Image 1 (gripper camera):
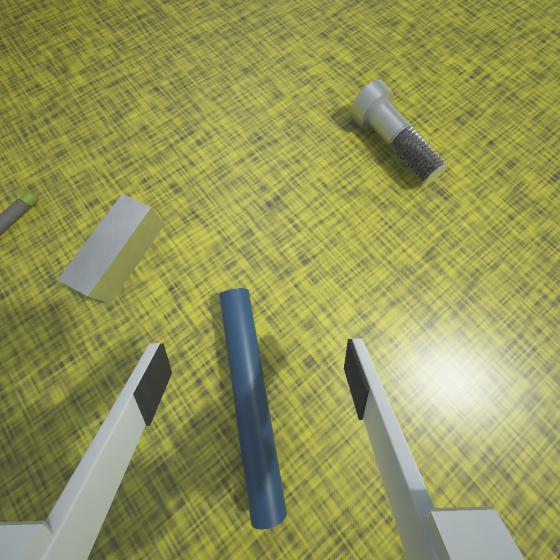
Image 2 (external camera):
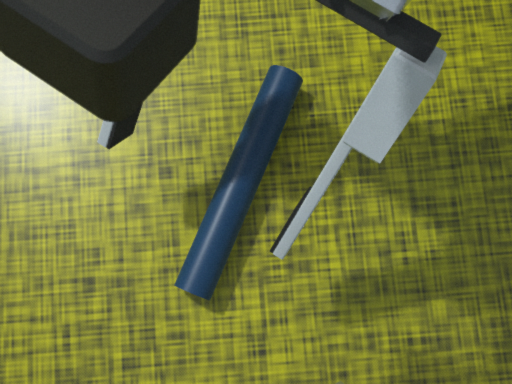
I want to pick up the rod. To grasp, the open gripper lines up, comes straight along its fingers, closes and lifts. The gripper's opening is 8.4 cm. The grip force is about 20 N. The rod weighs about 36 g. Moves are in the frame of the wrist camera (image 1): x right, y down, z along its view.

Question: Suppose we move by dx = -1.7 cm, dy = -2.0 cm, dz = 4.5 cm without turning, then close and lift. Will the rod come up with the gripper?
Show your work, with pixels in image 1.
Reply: Open fingertips: (171, 306) and (302, 303)
Their height above the table: 1.5 cm
Way in: clear.
The fingers overlap it by 1.6 cm from their tips.
Width at the pads: 2.0 cm
Once gripped, the pads press on it about 15° from head-on.
Weight: about 36 g
Center of mass: (249, 393)
The pads can hold that.
Answer: Yes.

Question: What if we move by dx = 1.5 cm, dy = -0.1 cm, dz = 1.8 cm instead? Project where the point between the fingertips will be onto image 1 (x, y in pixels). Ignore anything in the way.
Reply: (287, 344)

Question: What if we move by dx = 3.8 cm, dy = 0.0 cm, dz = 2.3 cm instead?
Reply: (329, 344)

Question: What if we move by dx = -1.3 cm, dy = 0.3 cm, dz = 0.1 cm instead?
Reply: (229, 361)

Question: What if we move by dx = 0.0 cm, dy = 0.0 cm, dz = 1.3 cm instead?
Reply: (259, 349)

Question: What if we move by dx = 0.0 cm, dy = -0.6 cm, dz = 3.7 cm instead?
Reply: (262, 329)

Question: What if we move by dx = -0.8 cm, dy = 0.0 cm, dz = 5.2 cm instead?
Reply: (252, 333)

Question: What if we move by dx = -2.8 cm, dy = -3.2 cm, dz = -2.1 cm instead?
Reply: (181, 291)

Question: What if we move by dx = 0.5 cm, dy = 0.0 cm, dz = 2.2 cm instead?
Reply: (270, 344)
